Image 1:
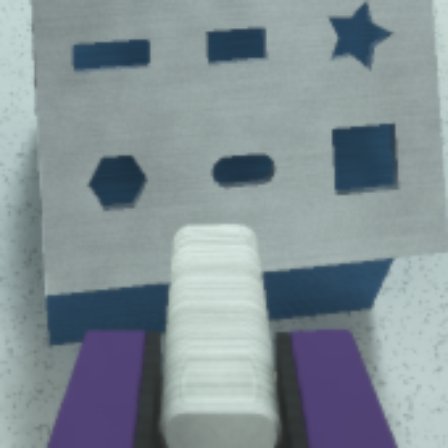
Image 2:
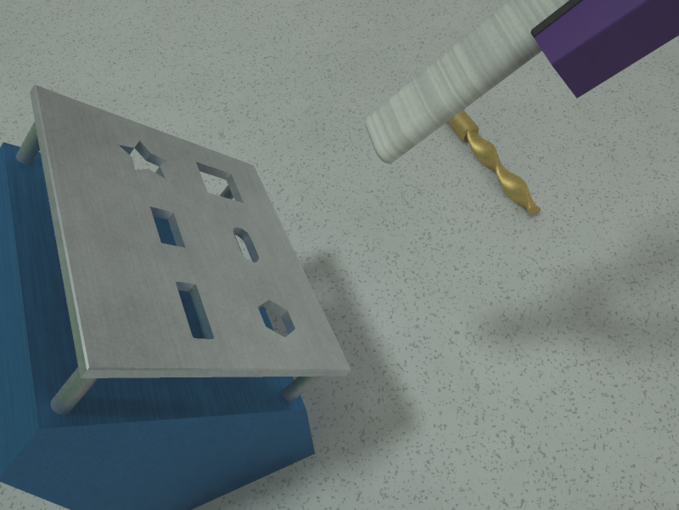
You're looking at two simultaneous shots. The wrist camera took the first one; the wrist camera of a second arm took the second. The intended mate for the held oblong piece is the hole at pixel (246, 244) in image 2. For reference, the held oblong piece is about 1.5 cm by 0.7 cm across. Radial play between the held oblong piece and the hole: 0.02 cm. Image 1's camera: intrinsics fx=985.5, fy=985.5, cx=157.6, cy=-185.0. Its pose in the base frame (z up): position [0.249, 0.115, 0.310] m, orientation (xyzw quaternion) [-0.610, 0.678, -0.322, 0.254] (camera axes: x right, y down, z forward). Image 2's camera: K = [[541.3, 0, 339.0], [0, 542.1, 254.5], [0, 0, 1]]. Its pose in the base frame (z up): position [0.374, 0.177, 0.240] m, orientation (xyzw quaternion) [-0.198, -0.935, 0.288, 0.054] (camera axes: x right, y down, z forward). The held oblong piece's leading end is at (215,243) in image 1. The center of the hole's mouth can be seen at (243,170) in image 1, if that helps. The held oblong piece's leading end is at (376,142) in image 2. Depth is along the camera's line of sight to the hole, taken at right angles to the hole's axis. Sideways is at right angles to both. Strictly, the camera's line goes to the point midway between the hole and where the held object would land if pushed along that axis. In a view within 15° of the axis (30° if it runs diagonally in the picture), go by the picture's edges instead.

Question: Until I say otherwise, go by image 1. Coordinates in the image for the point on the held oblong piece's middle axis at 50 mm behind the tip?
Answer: (219,410)
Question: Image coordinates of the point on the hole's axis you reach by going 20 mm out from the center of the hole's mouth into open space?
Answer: (263,199)
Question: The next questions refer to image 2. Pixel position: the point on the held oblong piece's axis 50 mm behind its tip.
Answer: (552,3)
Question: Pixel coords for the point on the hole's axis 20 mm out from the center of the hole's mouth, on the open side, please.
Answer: (282,203)
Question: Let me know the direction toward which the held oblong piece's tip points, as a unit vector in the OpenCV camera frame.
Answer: [-0.72, 0.49, 0.49]
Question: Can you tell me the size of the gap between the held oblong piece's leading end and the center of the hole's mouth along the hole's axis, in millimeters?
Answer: 59.4 mm
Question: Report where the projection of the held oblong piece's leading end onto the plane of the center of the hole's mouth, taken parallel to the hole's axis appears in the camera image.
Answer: (245,283)
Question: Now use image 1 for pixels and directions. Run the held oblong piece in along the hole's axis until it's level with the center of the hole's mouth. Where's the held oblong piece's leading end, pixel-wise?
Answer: (169,147)
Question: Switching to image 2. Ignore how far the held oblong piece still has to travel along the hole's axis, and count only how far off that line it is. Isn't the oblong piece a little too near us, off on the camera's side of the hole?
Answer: Yes
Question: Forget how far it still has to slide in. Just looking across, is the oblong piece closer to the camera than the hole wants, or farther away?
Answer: closer
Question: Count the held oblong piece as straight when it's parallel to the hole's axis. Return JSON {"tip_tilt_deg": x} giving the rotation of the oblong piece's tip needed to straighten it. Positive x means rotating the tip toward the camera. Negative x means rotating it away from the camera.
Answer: {"tip_tilt_deg": 6}
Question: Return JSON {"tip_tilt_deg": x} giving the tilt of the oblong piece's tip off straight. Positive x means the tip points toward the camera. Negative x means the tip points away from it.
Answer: {"tip_tilt_deg": -6}
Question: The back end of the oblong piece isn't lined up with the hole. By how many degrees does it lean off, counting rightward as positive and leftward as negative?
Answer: +8°
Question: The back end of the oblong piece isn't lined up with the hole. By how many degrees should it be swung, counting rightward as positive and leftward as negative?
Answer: -8°
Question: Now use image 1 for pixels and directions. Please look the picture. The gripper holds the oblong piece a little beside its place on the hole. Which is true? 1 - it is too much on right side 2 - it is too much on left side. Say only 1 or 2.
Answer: 2
